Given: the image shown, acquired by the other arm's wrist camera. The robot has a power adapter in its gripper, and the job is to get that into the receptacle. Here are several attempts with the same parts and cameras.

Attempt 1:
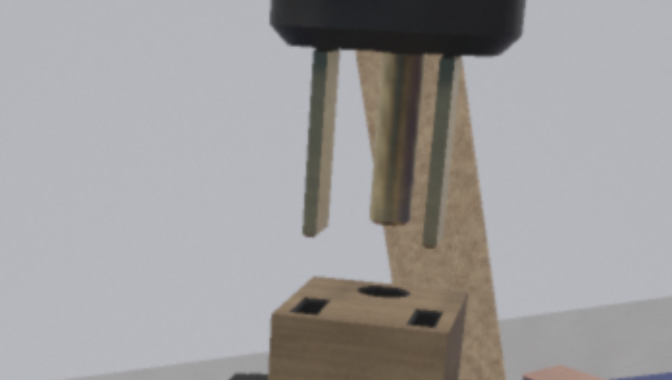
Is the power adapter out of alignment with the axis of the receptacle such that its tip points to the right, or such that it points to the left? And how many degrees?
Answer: 0.0 degrees
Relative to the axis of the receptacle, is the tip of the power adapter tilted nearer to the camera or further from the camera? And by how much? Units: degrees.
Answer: 0.0 degrees
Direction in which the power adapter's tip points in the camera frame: [-0.05, 0.93, 0.35]
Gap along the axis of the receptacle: 8.0 mm

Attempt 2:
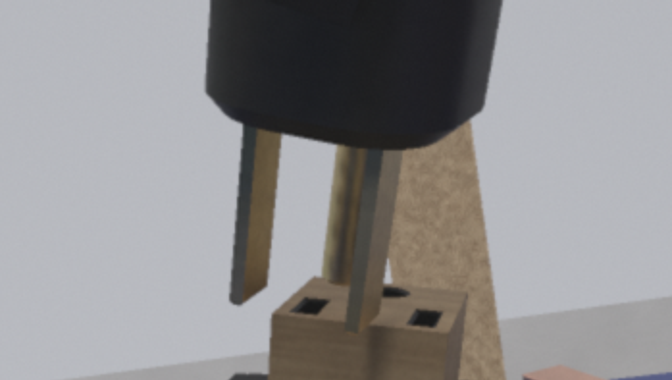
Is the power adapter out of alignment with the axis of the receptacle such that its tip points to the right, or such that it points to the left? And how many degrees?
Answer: Left, 3.1 degrees
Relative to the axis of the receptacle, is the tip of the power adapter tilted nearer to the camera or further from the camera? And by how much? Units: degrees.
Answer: Further, 8.3 degrees
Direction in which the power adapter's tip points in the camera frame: [-0.09, 0.87, 0.49]
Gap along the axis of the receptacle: 2.1 mm

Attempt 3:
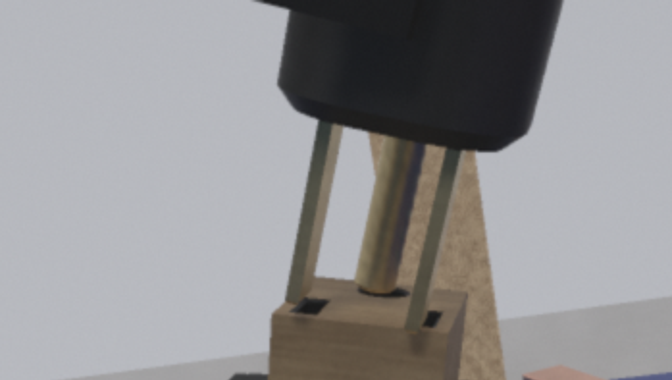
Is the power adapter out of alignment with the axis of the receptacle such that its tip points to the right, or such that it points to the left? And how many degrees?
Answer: Left, 7.4 degrees
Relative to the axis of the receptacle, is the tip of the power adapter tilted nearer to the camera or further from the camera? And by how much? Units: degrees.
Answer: Further, 2.8 degrees
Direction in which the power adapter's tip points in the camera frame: [-0.17, 0.90, 0.41]
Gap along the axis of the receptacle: 1.3 mm

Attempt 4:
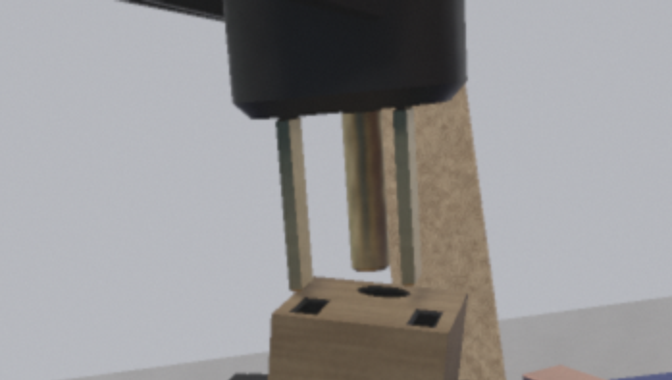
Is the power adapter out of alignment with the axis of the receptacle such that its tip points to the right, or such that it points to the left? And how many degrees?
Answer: Right, 8.1 degrees
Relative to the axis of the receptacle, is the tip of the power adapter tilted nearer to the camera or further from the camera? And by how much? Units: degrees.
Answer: Nearer, 2.6 degrees
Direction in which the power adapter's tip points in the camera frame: [0.09, 0.95, 0.30]
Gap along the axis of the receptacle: 1.4 mm

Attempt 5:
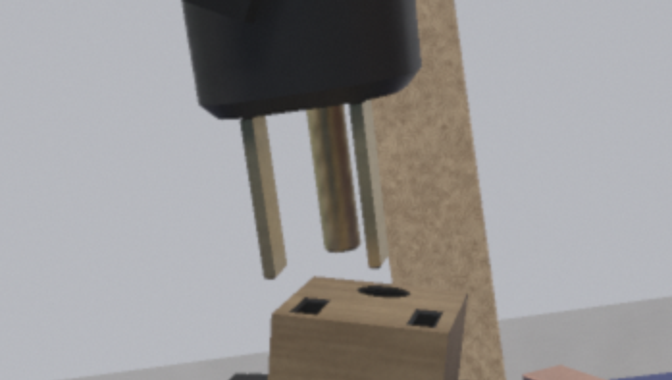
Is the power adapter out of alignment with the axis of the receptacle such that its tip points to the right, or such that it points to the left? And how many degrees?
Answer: Right, 11.4 degrees
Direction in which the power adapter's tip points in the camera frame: [0.15, 0.93, 0.35]
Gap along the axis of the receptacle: 1.8 mm

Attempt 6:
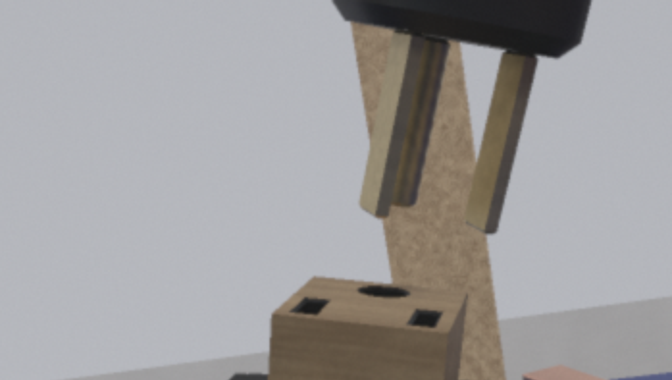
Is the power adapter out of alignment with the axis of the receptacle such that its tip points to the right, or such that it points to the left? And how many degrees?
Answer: Left, 7.0 degrees
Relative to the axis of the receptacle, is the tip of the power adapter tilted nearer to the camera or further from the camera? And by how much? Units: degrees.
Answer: Nearer, 1.2 degrees
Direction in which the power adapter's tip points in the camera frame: [-0.17, 0.92, 0.34]
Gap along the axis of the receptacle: 9.3 mm

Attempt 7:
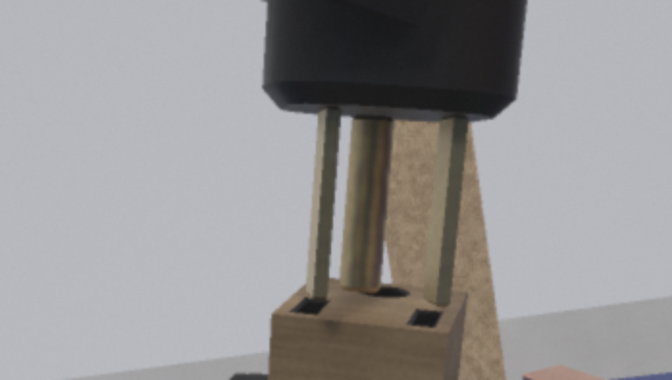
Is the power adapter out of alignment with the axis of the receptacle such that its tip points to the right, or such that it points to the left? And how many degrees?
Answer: Left, 0.1 degrees
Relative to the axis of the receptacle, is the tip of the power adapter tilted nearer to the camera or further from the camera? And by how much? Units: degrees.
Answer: Nearer, 7.2 degrees
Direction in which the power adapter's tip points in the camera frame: [-0.06, 0.97, 0.24]
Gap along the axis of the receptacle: 1.8 mm

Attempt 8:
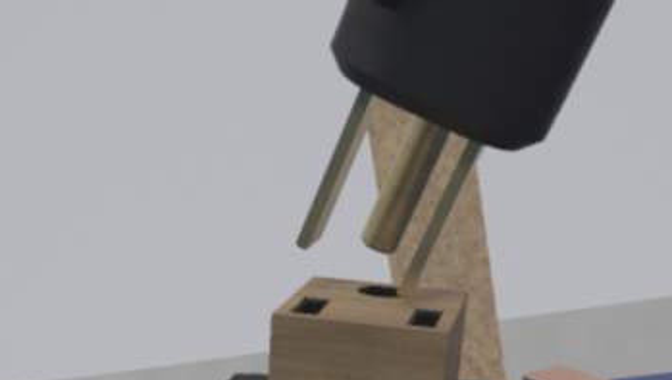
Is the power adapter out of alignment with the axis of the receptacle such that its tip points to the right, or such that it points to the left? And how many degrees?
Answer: Left, 19.2 degrees
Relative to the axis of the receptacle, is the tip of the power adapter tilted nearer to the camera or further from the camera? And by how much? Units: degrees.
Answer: Further, 6.7 degrees
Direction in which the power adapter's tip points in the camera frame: [-0.36, 0.81, 0.46]
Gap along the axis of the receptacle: 3.5 mm
